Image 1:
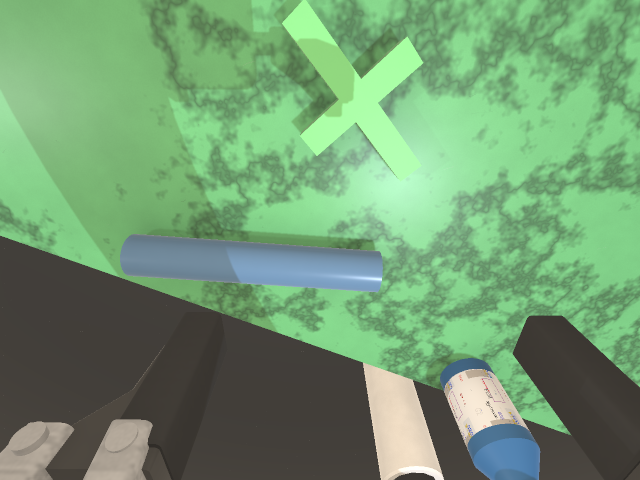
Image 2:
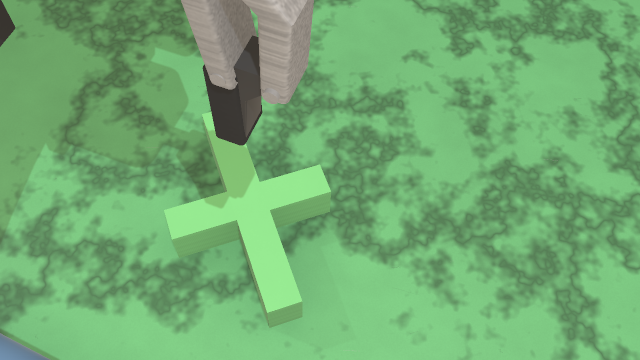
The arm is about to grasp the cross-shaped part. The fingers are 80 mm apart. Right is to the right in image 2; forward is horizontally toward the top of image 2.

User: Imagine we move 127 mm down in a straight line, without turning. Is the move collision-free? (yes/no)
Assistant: yes
